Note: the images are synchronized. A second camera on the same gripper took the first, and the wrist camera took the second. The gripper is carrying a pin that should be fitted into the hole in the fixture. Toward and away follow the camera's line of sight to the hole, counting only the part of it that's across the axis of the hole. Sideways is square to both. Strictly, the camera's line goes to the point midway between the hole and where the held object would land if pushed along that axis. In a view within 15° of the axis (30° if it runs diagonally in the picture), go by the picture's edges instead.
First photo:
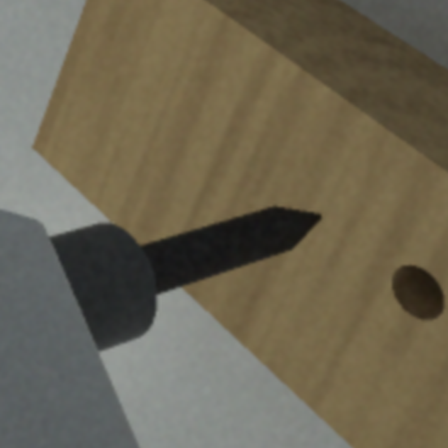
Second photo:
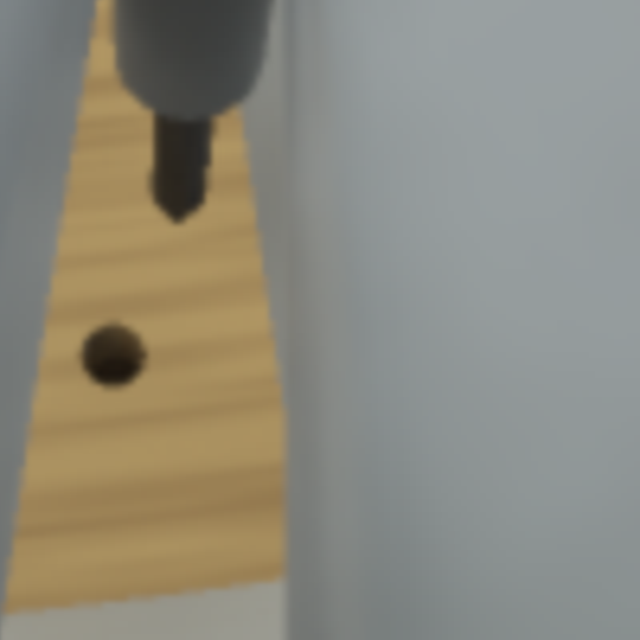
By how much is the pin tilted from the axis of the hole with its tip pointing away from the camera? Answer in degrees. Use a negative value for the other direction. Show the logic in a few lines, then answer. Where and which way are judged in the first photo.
Tip at [319, 216]
30 mm back along its center line: [148, 269]
If it were straight, that would be at [175, 304]
The difference has a component of 5.8 px further from the camera
At about 6.91 px/mm, that's 5.8 / 6.91 = 0.8 mm
Its rear end leans asin(0.8 / 30) = 2° that way, so its tip points nearer to the camera
Final answer: -2
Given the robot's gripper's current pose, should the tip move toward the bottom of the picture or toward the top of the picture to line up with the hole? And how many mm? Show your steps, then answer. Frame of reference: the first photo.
Tip at [319, 216], hole at [417, 292]
Gap along the axis ≈ 11.9 mm
Pushed straight in, it lands at [366, 187]
Its miss has a component of 115.5 px toward the top of the picture
Scale that way ≈ 9.28 px/mm
Offset = 115.5 / 9.28 = 12.4 mm
Final answer: down, 12.4 mm
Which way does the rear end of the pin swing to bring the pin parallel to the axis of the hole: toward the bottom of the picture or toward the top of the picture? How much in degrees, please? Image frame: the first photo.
down, 8 degrees
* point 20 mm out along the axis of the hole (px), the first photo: [338, 354]
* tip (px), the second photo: [176, 221]
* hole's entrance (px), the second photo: [113, 355]
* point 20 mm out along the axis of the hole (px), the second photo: [109, 323]
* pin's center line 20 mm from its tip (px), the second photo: [183, 134]
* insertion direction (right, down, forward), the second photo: [-0.08, 0.35, 0.94]
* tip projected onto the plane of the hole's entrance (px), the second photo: [174, 247]
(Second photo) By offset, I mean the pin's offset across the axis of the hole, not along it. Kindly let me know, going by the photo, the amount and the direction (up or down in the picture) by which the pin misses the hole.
Up, 11.4 mm
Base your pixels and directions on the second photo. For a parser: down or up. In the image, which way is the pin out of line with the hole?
up
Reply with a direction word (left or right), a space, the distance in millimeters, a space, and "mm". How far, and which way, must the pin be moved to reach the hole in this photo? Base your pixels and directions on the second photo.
left 6.0 mm
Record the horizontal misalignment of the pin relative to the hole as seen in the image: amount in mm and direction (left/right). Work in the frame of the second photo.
6.0 mm right
